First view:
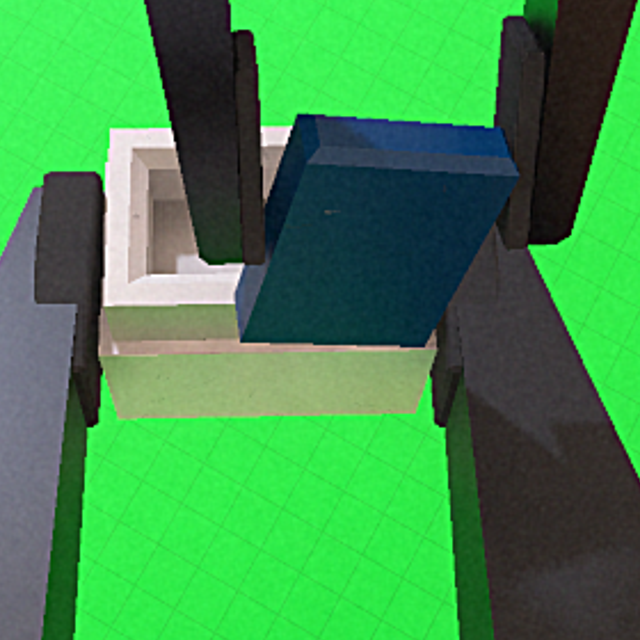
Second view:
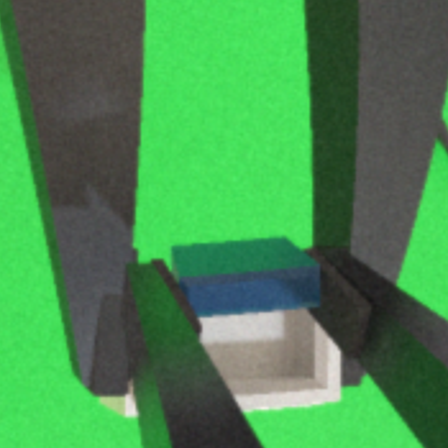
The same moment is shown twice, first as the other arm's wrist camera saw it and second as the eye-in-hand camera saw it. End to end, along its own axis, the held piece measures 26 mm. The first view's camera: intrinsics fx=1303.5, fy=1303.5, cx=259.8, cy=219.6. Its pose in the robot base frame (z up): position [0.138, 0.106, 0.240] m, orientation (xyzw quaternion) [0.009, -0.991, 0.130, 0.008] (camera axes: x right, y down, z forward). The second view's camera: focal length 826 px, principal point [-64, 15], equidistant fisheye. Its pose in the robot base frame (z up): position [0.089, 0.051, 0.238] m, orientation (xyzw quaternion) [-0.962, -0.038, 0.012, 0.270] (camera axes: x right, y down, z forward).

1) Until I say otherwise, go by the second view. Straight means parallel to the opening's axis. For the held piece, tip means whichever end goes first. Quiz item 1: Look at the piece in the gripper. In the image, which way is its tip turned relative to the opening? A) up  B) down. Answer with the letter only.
A
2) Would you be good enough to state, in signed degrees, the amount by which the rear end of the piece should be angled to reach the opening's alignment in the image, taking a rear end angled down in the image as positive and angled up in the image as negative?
-13.5°
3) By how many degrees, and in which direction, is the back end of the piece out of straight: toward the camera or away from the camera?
13.4°, toward the camera
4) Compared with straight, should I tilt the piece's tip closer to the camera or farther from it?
Closer to the camera.
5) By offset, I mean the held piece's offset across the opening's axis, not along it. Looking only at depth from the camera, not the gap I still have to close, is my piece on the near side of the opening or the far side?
It's on the near side.
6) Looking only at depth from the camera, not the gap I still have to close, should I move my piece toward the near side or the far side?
Toward the far side.
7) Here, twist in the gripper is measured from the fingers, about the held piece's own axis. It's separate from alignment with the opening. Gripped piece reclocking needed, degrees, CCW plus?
-3.2°
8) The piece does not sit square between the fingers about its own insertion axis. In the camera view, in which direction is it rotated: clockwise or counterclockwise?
Counterclockwise
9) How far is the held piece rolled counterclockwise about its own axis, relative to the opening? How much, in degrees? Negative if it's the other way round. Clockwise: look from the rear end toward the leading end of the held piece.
4.3
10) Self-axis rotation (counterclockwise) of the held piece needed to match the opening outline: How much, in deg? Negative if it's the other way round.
-4.3
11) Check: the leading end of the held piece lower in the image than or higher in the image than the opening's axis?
higher
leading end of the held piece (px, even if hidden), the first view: [326, 327]
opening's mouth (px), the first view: [266, 211]
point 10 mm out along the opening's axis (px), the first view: [267, 164]
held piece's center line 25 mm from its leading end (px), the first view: [408, 145]
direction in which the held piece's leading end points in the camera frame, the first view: [-0.22, 0.63, 0.74]
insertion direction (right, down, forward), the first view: [0.00, 0.44, 0.90]
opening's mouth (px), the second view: [250, 347]
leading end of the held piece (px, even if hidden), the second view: [227, 257]
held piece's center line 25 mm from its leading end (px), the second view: [250, 292]
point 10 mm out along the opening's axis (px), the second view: [275, 349]
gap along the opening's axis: 0.004 m
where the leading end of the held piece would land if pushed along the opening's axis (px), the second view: [219, 258]
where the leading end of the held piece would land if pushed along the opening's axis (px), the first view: [324, 342]
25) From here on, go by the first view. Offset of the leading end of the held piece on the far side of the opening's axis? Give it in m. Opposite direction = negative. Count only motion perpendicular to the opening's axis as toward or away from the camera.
-0.014
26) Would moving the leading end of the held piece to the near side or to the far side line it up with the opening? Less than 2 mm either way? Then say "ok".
far side
